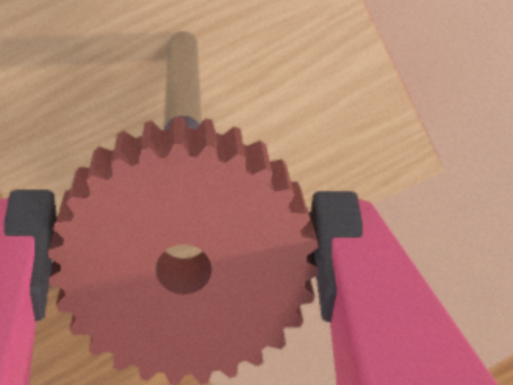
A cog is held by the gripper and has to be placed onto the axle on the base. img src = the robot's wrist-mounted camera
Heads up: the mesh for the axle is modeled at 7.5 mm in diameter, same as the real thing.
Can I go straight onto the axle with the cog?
Yes. It's lined up and straight, so slide it straight on.
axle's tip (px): [182, 134]
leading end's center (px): [183, 234]
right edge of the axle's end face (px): [202, 134]
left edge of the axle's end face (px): [163, 134]
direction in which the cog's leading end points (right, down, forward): [0.01, -0.27, 0.96]
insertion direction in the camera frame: [0.00, -0.27, 0.96]
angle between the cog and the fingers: 24 degrees
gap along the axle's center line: 37.8 mm
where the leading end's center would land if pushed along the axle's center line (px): [183, 134]
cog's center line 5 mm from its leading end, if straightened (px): [183, 252]
